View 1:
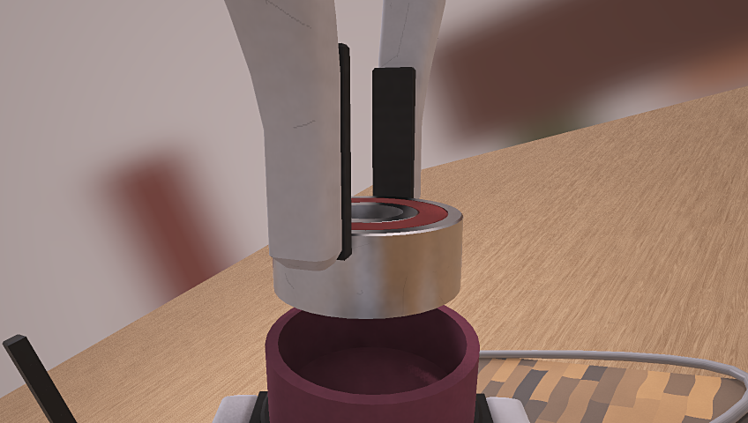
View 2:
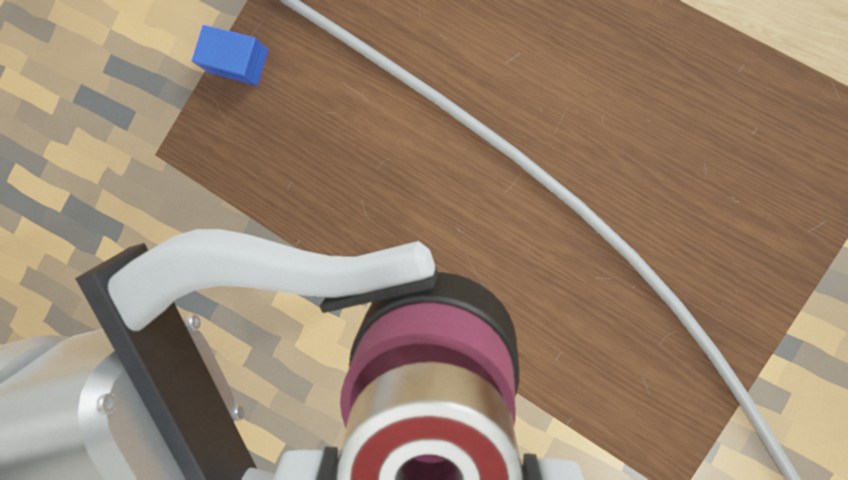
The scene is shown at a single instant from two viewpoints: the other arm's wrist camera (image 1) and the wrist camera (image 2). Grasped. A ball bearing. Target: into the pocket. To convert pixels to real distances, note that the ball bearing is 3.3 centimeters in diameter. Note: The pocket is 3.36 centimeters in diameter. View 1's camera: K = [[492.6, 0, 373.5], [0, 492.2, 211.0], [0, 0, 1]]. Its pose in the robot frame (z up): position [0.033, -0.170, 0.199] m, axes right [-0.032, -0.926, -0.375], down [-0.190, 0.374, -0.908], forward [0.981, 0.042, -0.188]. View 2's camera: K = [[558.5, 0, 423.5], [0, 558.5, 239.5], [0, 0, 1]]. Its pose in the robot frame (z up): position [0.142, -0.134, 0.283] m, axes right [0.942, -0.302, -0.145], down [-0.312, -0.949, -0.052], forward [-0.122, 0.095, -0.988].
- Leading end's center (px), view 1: (367, 281)
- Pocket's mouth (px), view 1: (372, 335)
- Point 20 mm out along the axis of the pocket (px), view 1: (373, 230)
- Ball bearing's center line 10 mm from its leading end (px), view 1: (367, 226)
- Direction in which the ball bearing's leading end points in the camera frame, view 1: [0.00, 0.98, 0.20]
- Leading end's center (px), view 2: (430, 436)
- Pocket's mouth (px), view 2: (426, 411)
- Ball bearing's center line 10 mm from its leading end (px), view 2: (429, 472)
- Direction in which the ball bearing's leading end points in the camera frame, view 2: [0.03, -0.31, 0.95]
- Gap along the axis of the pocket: 9.6 mm
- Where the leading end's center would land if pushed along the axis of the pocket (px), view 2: (434, 406)
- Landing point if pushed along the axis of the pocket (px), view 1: (367, 329)
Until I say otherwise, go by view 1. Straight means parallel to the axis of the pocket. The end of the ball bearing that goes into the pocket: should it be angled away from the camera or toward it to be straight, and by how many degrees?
Away from the camera, 5.0°
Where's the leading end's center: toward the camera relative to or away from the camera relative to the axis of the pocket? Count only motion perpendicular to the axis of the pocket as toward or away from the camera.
Away
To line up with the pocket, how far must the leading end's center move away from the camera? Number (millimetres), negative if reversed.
-2.2
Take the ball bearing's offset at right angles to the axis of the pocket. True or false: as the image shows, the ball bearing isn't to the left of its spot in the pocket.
False
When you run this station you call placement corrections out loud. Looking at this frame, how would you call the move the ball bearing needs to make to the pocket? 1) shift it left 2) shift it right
2
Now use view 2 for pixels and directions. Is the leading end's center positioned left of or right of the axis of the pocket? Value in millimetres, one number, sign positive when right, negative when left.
+1.6
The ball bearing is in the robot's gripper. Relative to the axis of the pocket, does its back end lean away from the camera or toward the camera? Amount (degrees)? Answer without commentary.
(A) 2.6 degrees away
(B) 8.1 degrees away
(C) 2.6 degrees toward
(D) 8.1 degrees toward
C
